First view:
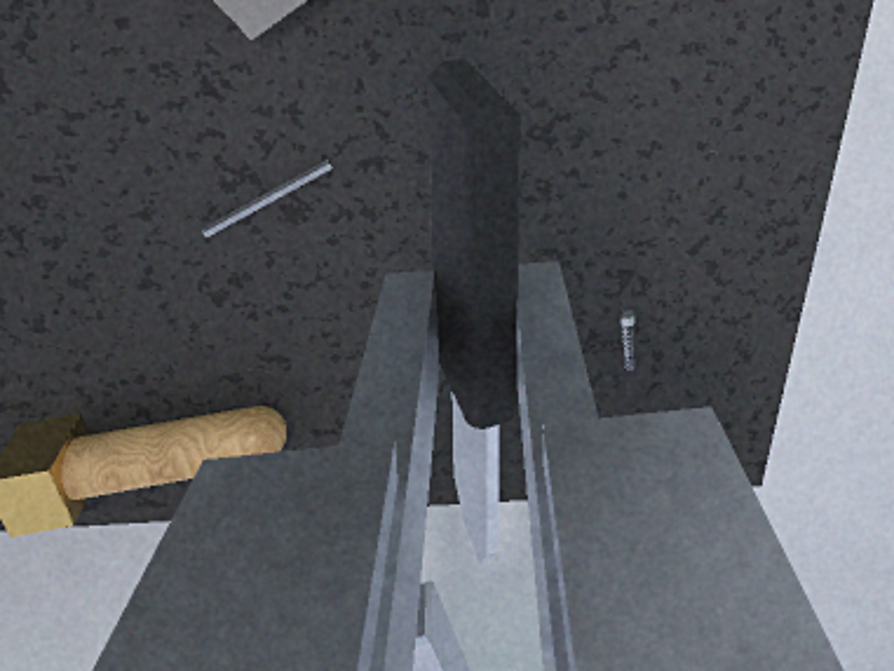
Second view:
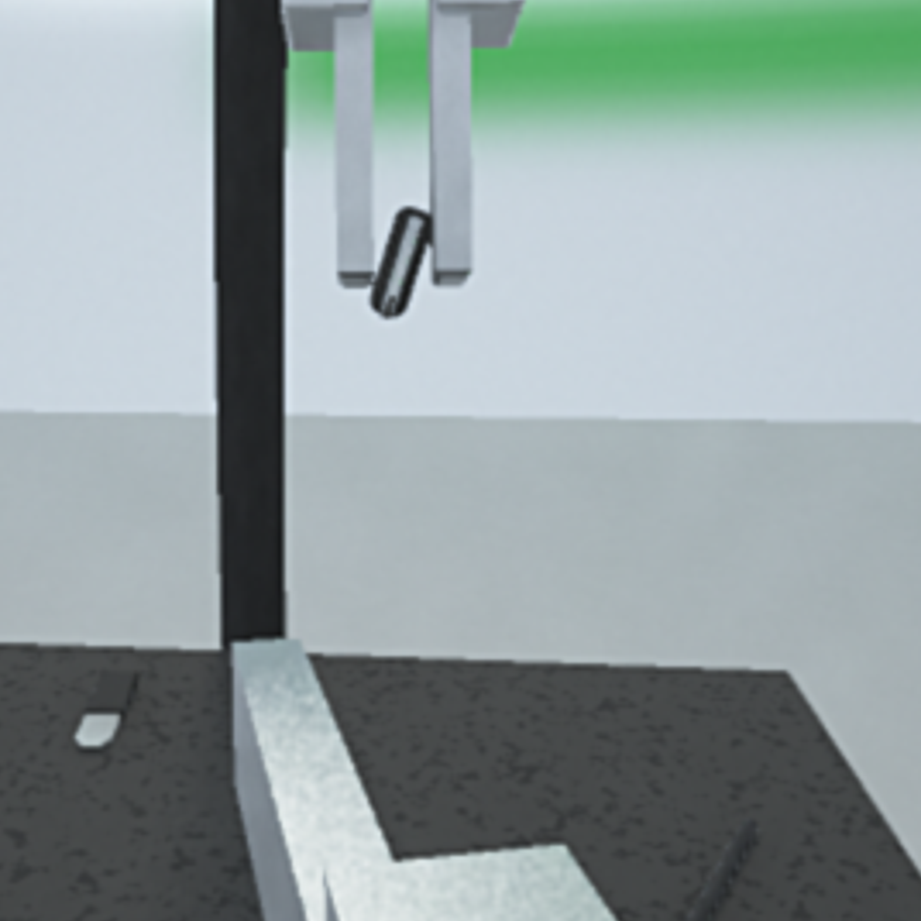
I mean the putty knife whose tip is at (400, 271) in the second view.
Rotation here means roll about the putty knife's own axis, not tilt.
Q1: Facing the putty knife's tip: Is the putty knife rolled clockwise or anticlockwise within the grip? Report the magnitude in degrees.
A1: clockwise, 18°
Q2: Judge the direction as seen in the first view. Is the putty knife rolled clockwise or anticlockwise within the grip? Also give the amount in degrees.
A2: anticlockwise, 18°
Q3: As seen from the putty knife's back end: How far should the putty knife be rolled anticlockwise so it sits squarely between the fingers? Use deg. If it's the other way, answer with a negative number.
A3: -18
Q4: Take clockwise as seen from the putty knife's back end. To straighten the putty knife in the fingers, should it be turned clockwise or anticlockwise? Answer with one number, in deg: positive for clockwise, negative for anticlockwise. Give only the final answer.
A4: 18
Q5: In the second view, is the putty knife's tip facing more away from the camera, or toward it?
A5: toward
